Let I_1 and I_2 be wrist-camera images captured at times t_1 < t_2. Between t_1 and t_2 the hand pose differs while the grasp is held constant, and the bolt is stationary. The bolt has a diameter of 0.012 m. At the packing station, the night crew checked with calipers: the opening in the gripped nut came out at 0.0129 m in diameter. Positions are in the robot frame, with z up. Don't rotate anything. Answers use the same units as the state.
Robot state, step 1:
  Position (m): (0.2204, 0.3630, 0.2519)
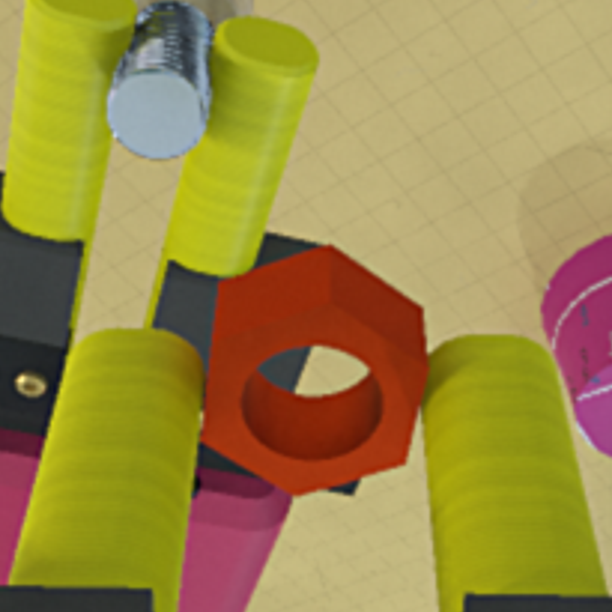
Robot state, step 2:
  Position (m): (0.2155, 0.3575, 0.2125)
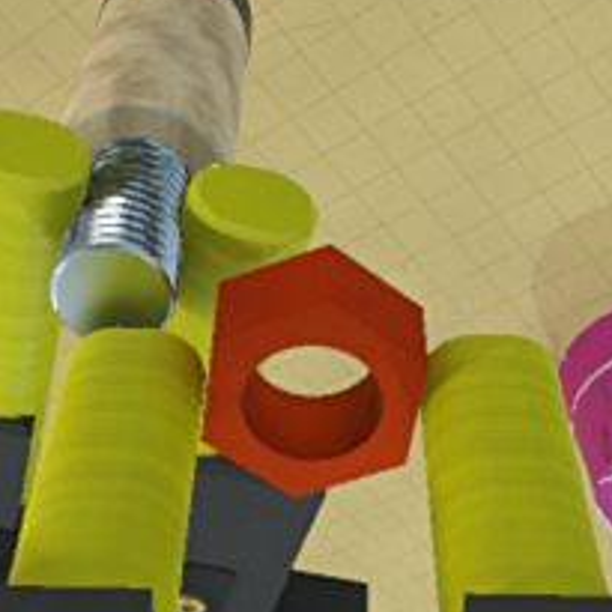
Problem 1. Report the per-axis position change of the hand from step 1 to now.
(-0.0049, -0.0055, -0.0394)
